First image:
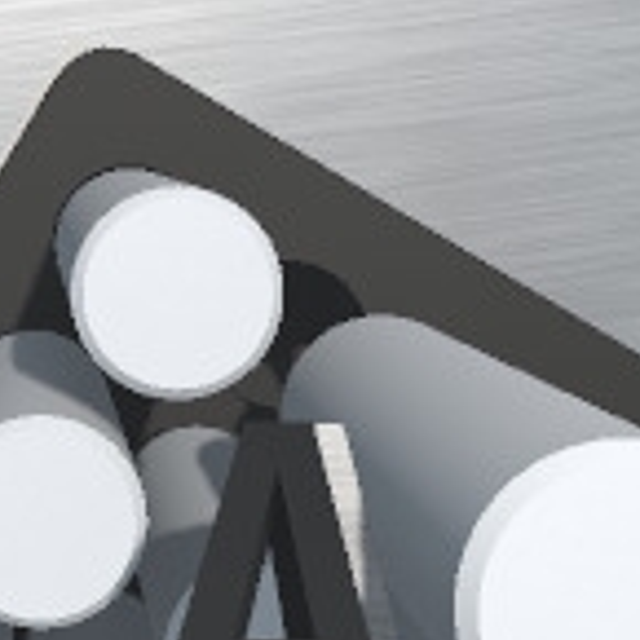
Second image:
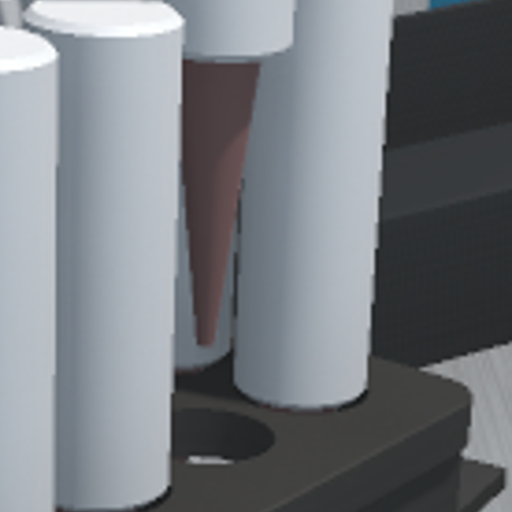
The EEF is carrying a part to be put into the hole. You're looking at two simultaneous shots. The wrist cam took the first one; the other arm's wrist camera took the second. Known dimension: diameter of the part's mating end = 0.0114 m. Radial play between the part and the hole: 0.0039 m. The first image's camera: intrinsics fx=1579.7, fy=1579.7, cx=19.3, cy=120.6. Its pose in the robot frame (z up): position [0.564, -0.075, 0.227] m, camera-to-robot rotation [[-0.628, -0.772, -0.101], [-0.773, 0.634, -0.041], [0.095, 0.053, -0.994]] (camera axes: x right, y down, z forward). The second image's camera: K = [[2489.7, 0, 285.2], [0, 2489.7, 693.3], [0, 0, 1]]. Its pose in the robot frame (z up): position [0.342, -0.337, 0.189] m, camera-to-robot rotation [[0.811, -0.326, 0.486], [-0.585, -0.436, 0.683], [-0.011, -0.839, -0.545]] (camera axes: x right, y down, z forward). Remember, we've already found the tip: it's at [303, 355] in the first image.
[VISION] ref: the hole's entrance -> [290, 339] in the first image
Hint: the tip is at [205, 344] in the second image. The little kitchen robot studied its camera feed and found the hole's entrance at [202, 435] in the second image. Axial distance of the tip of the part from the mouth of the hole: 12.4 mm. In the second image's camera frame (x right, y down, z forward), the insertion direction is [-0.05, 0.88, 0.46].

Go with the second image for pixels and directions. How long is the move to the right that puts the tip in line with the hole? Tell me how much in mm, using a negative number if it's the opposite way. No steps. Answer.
0.1
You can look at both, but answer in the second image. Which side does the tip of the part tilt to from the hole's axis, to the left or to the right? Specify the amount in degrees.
Left, 0.1°
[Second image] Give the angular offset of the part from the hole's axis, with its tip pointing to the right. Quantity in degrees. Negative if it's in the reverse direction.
-0.1
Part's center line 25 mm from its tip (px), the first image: [348, 391]
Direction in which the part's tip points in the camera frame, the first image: [0.00, 0.01, 1.00]
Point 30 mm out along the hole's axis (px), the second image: [211, 213]
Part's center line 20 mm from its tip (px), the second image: [211, 193]
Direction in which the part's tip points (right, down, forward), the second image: [-0.05, 0.88, 0.46]
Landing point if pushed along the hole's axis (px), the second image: [201, 433]
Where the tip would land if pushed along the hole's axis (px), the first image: [285, 340]
